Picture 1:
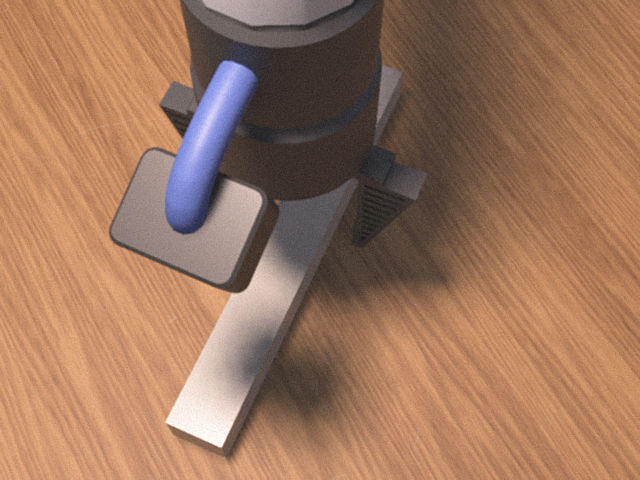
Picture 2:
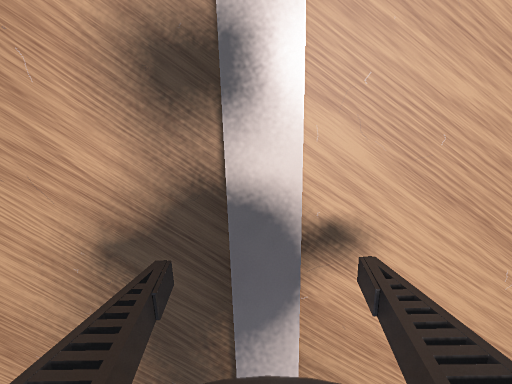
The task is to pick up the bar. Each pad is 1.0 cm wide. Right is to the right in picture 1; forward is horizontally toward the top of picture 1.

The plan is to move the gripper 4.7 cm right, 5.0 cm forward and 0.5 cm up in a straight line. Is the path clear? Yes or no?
Yes
